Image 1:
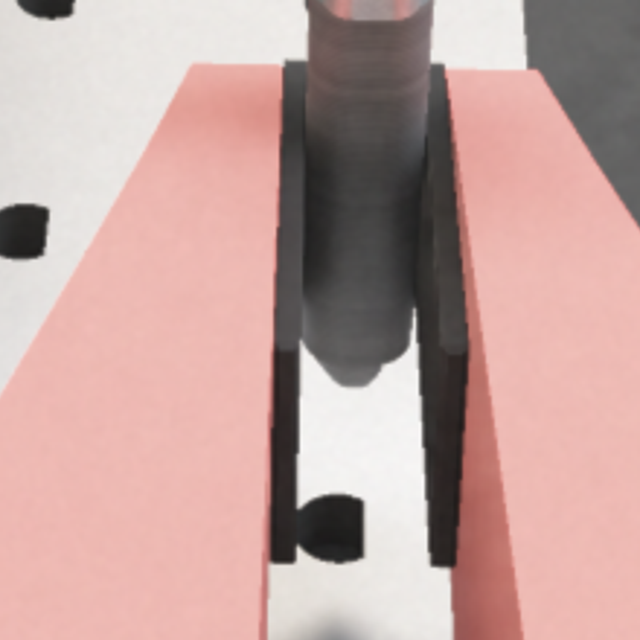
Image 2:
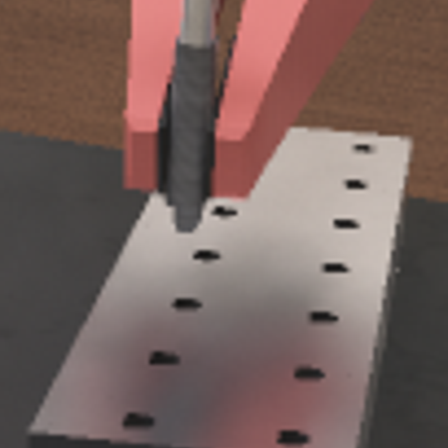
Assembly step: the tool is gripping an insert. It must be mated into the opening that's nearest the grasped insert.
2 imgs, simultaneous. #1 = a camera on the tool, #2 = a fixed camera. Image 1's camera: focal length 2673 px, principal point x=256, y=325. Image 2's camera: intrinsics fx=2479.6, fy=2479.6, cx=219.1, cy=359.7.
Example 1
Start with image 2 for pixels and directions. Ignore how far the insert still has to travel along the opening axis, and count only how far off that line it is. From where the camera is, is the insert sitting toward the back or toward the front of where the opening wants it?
front
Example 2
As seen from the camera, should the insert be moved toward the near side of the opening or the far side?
far
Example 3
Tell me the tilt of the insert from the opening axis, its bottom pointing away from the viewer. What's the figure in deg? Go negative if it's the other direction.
-1.1
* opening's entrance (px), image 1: x=337, y=528
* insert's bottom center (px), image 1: x=353, y=369
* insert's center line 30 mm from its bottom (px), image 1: x=368, y=40
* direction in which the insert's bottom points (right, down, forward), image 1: [0.00, 0.69, 0.72]
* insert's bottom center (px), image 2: x=184, y=230
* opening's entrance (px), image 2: x=184, y=303
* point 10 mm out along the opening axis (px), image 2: x=187, y=253
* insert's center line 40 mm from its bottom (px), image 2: x=198, y=19
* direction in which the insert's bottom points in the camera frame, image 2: [-0.07, 0.94, 0.33]
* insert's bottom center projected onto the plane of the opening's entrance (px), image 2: x=179, y=306
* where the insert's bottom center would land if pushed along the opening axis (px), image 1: x=347, y=508
